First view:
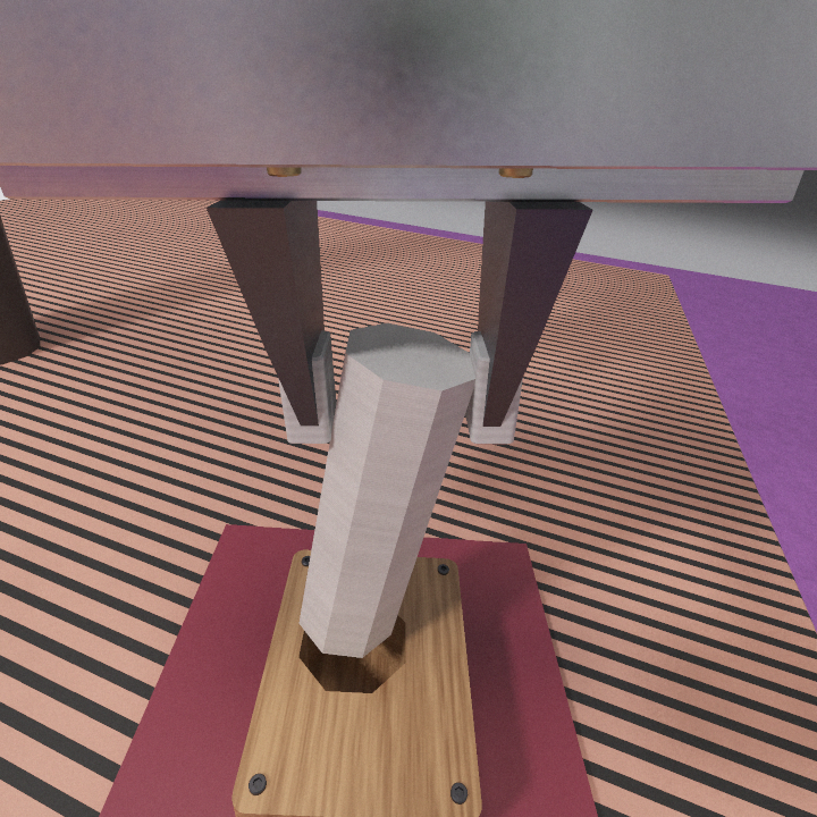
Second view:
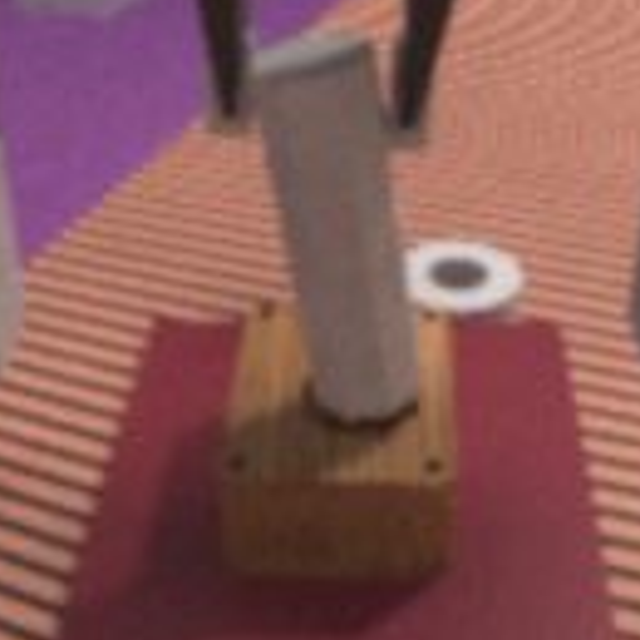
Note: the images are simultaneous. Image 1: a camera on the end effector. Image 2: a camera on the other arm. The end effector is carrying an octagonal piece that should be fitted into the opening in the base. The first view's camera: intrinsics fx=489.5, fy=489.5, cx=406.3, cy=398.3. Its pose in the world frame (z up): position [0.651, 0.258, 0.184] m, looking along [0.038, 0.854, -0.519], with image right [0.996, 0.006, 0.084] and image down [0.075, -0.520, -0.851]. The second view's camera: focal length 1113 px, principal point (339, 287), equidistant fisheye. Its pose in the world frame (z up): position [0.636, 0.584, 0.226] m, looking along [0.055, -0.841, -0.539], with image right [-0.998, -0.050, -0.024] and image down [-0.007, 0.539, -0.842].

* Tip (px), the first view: (347, 612)
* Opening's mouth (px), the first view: (354, 639)
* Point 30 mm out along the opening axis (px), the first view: (357, 575)
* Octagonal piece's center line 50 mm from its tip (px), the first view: (377, 492)
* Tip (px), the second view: (369, 383)
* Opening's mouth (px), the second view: (360, 396)
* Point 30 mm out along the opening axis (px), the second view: (358, 302)
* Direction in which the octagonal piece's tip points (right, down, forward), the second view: [0.15, 0.84, 0.53]
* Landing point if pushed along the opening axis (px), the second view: (369, 405)
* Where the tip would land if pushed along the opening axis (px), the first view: (346, 627)
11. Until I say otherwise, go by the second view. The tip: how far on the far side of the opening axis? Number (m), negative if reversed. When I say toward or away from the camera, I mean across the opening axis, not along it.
-0.0040
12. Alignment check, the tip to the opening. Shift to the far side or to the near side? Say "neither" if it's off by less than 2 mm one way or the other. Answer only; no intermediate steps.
Far side
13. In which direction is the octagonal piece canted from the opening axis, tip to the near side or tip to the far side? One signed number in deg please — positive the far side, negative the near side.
0
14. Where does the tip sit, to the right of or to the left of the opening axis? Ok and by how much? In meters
Right, 0.0026 m
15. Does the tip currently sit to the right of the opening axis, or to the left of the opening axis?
Right
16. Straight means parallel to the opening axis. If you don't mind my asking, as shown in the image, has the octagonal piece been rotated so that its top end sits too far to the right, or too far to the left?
Its top end sits 8° too far to the left.
